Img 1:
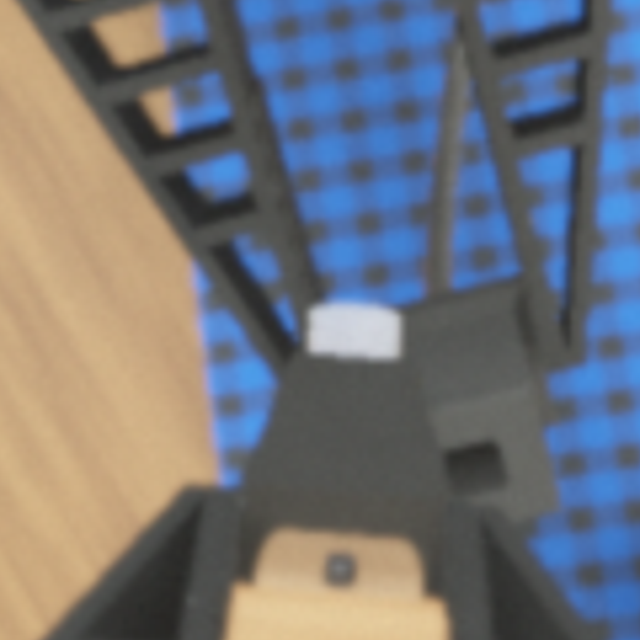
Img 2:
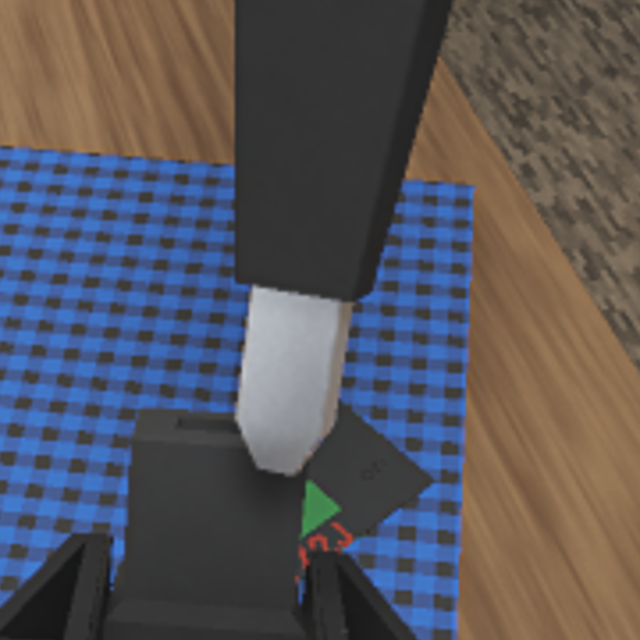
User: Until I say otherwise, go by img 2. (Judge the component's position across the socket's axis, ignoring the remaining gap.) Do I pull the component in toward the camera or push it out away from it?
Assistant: Push it out away from the camera, 19.7 mm.
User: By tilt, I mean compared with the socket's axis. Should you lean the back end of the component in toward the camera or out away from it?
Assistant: away
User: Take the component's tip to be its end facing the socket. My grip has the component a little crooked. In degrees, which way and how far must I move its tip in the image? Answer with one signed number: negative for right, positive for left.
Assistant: -2°
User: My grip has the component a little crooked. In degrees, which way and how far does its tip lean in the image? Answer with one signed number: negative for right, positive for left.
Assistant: 2°
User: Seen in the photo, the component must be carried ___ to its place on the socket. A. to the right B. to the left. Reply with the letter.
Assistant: B
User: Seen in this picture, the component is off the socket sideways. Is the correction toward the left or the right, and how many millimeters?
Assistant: Toward the left, 5.9 mm
